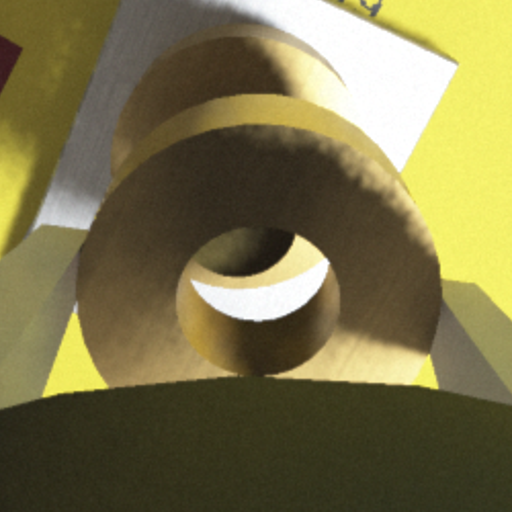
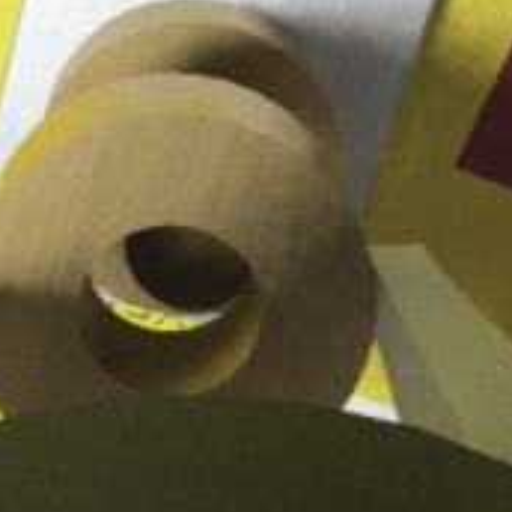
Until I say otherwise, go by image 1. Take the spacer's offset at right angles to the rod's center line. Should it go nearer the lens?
Yes

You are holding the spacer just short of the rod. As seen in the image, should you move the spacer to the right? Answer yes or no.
No
